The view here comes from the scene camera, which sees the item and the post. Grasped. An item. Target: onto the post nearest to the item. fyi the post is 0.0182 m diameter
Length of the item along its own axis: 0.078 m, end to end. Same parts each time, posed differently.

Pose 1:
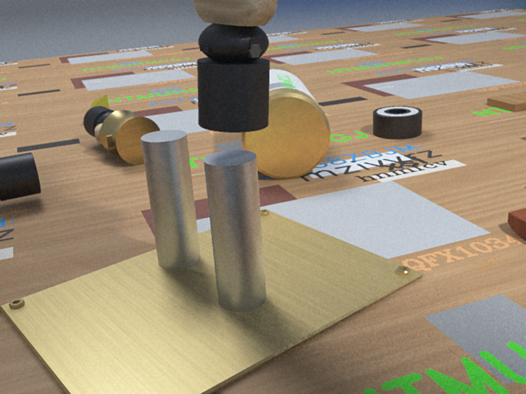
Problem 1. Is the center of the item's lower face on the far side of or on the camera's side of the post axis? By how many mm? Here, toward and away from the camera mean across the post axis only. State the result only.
4.9 mm to the far side
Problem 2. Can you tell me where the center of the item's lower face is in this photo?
(233, 124)
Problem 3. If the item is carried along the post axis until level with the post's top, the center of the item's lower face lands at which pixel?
(235, 153)
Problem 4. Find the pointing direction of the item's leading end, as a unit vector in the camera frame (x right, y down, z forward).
[-0.02, 0.94, 0.33]

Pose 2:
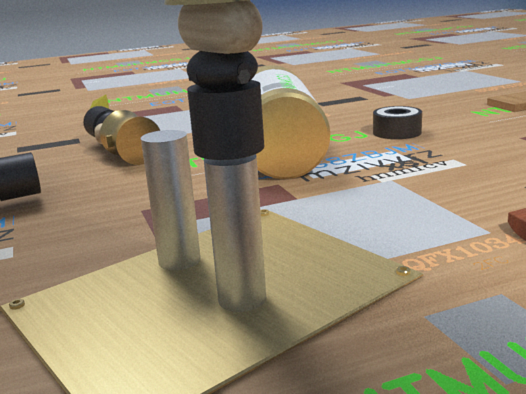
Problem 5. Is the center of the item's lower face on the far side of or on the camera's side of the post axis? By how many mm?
0.0 mm
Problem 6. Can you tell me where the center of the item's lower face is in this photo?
(229, 149)
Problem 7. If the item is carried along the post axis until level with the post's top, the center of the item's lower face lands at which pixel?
(230, 157)
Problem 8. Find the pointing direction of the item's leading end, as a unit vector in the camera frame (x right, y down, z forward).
[0.06, 0.93, 0.36]

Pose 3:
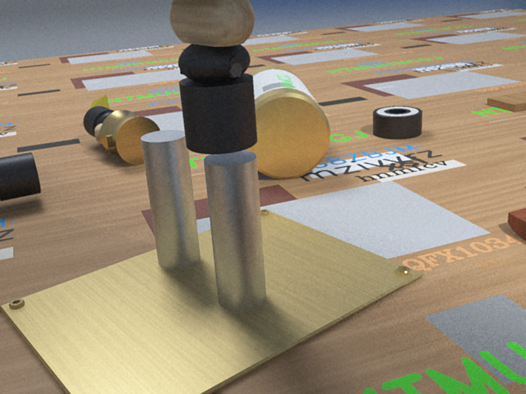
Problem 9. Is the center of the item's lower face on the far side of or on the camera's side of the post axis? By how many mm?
0.5 mm to the camera's side
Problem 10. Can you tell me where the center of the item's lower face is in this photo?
(222, 143)
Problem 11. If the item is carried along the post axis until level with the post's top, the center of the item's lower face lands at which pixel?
(223, 158)
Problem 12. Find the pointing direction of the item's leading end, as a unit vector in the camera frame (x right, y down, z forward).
[0.06, 0.92, 0.38]

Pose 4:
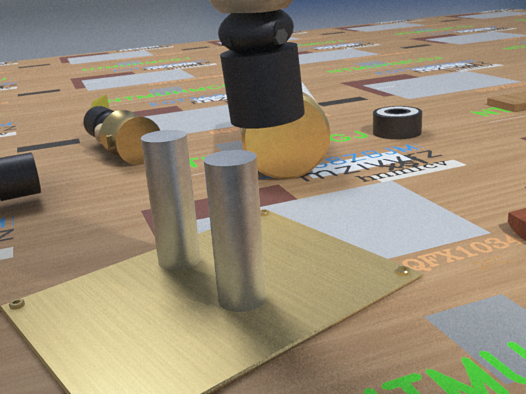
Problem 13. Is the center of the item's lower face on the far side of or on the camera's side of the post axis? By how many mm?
7.9 mm to the camera's side
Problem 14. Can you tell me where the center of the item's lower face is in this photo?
(267, 117)
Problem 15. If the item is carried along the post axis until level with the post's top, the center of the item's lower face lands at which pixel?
(270, 161)
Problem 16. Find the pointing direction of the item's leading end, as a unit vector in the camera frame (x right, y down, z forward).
[0.13, 0.92, 0.38]

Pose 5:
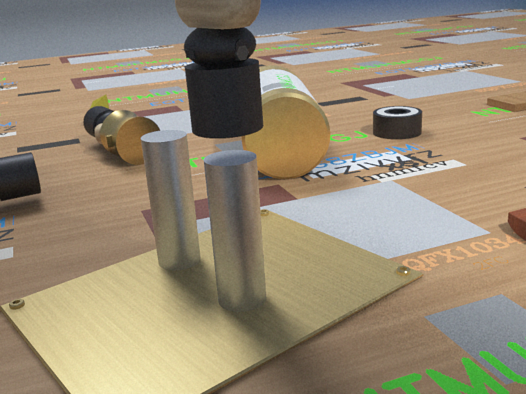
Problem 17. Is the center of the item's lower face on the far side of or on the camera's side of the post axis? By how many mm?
0.0 mm
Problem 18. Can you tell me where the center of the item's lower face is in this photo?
(227, 129)
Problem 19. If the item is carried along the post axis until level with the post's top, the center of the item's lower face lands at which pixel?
(230, 157)
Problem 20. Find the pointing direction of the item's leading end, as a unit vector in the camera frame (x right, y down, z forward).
[0.07, 0.93, 0.36]

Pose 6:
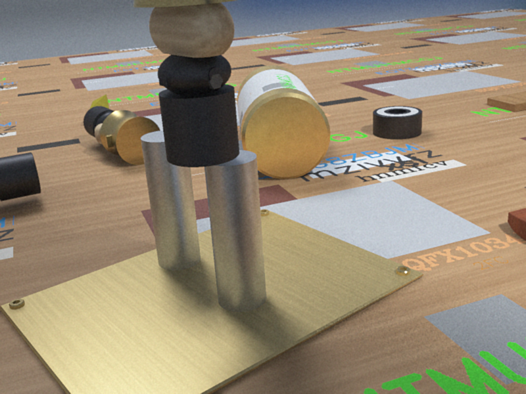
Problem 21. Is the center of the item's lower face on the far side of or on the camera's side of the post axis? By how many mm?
5.7 mm to the camera's side
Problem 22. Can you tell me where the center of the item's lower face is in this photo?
(203, 156)
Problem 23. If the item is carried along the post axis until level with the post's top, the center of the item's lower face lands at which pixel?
(204, 165)
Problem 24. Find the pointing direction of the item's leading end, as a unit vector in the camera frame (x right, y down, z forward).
[0.06, 0.93, 0.36]

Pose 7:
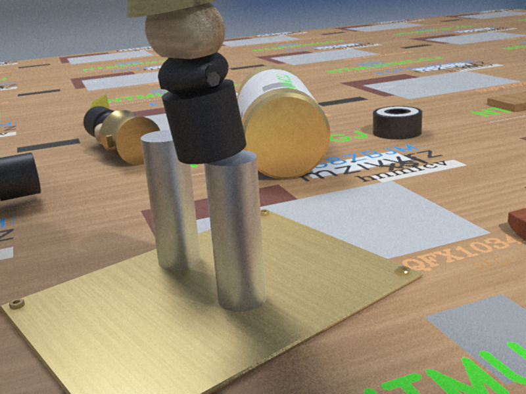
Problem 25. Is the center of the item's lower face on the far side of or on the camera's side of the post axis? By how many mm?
0.8 mm to the far side
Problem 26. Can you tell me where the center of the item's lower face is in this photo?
(212, 151)
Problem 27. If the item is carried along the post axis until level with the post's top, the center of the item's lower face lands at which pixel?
(212, 158)
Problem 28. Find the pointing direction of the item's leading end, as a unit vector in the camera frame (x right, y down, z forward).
[0.19, 0.90, 0.39]

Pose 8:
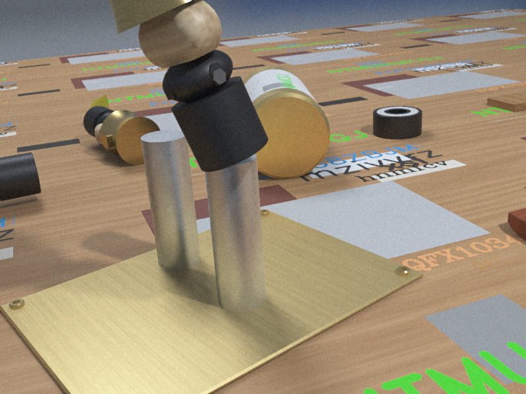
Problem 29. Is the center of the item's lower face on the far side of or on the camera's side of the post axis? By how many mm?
10.0 mm to the camera's side
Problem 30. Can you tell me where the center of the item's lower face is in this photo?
(234, 154)
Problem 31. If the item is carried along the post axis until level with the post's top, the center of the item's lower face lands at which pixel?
(235, 166)
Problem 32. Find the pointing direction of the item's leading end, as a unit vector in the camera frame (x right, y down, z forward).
[0.40, 0.85, 0.33]
